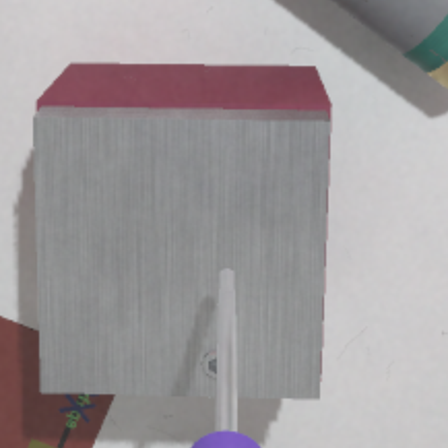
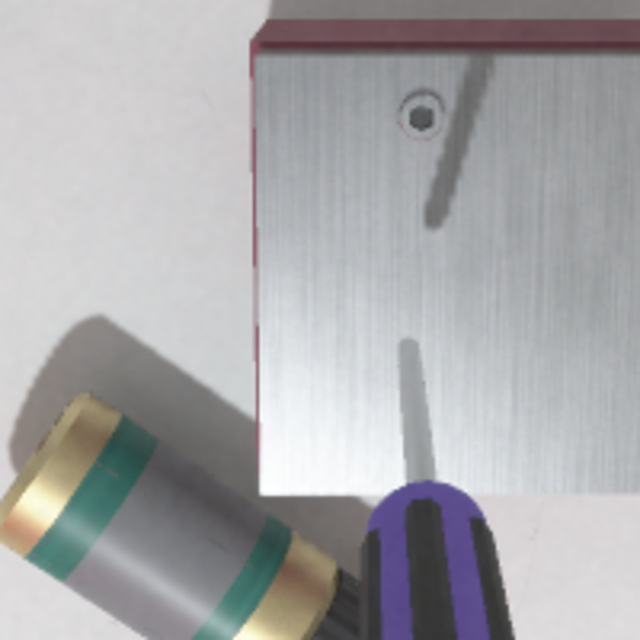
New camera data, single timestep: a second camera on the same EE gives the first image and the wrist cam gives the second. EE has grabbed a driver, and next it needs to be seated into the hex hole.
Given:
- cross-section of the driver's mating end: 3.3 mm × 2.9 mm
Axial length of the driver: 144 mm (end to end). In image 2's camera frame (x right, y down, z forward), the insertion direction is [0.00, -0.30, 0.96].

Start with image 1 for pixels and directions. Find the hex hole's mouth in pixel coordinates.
[216, 365]
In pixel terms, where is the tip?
[227, 275]
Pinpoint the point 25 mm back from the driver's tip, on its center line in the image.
[226, 322]
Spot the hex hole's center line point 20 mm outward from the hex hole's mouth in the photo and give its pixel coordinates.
[214, 405]
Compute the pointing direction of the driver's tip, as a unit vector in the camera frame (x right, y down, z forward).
[0.04, -0.26, 0.97]
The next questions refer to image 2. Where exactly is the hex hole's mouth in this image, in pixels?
[421, 118]
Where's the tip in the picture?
[408, 348]
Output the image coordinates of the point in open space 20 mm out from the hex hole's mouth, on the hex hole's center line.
[427, 135]
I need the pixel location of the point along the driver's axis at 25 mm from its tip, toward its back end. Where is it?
[413, 395]
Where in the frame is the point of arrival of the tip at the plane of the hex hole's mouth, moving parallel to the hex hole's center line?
[404, 316]
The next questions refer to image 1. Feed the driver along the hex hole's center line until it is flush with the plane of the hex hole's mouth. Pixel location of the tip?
[227, 245]
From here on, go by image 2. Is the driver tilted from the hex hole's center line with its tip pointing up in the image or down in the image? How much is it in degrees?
0.5 degrees down
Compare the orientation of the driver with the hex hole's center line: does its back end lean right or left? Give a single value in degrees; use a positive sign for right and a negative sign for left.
-0.4
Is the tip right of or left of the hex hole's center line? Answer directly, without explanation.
Left
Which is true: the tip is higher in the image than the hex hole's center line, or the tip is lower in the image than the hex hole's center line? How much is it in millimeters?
29.1 mm lower
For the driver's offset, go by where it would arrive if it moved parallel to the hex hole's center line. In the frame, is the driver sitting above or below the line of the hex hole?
Below
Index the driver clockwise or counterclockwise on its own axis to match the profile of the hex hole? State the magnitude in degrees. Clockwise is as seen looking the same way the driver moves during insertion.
Unclear from this view: probably between 11.0 degrees clockwise and 21.0 degrees counterclockwise. I'd look again from closer, or from another side.
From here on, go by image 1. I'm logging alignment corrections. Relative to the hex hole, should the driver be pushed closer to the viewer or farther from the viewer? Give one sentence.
It should be pushed farther from the viewer.
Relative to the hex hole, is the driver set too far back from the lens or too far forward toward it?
Too far forward toward the lens, 29.1 mm.
